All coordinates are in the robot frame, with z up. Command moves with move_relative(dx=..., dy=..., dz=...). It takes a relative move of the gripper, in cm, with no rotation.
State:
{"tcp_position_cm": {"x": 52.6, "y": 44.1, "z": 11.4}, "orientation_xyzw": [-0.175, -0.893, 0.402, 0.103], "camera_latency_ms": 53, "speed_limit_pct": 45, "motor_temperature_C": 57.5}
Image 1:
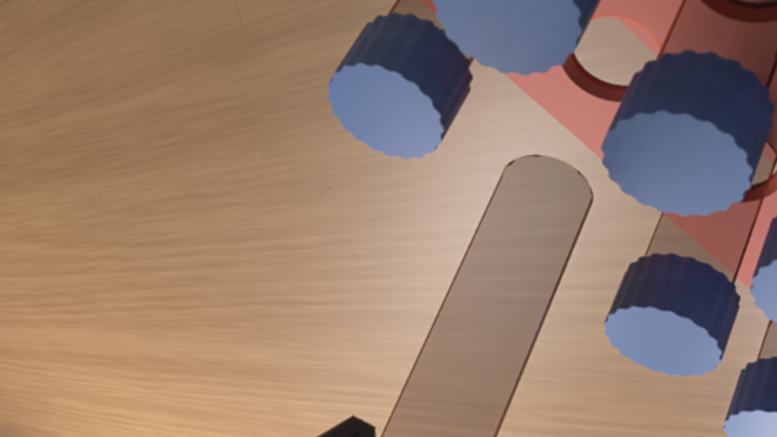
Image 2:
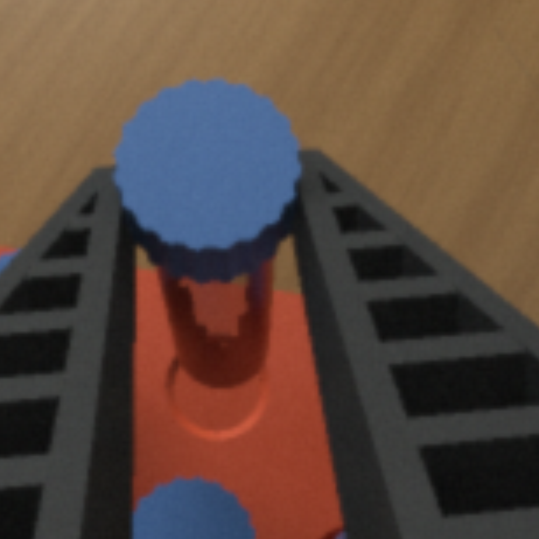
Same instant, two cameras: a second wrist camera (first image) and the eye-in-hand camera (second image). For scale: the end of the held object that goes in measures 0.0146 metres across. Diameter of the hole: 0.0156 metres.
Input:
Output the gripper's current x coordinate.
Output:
52.6
